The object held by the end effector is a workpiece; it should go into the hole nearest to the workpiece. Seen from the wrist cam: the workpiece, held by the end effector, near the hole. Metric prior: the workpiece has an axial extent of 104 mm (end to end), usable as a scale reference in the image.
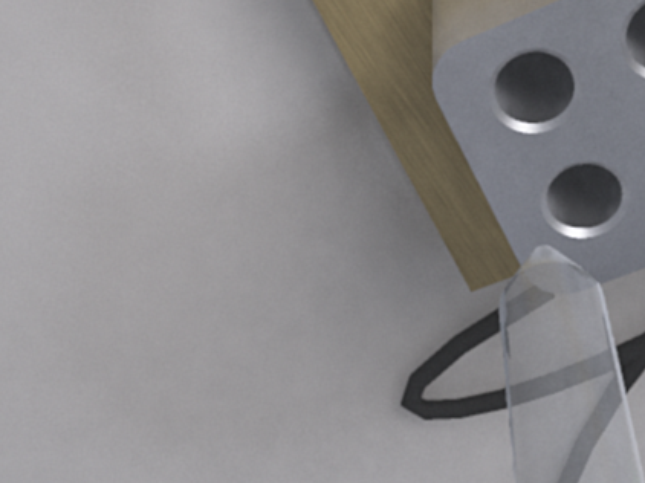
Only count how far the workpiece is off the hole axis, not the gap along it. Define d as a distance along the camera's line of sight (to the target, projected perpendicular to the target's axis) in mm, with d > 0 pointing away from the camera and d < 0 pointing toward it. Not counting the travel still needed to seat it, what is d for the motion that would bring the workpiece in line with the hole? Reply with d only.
4
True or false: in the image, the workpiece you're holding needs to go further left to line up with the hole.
False
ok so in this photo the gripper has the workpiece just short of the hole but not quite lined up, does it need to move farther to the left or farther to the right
farther to the right
